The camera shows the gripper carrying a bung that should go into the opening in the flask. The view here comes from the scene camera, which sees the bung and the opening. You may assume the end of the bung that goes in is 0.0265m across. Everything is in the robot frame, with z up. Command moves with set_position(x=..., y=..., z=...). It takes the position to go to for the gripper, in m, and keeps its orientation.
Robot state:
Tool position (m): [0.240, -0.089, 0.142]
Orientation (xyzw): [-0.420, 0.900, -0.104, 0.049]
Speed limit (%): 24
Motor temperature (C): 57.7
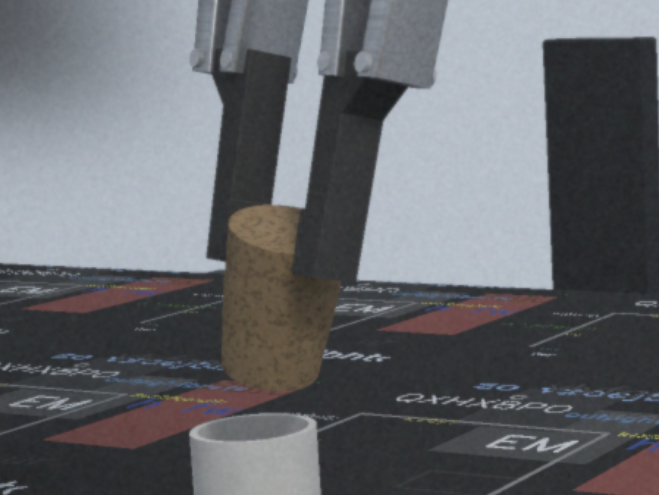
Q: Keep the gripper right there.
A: set_position(x=0.240, y=-0.089, z=0.142)

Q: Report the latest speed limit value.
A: 24%
